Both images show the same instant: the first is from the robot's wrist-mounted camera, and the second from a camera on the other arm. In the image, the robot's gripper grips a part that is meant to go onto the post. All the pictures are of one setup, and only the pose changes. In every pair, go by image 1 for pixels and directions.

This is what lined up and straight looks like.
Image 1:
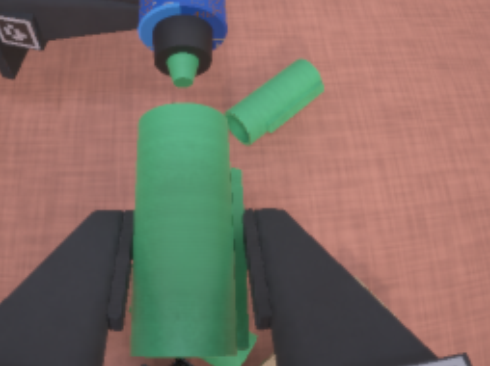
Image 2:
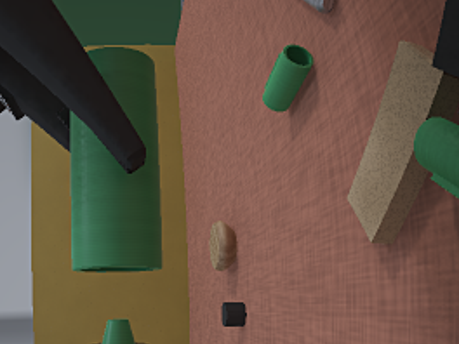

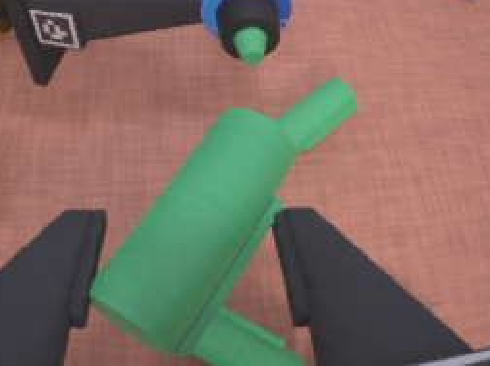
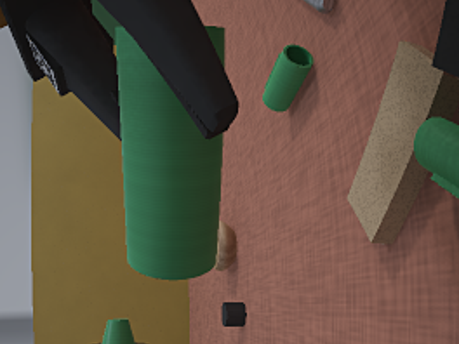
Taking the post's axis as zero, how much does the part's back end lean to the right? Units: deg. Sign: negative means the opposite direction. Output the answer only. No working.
-32
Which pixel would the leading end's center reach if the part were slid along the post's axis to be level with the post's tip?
(251, 92)
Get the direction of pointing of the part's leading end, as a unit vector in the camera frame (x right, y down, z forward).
[0.54, -0.64, 0.54]
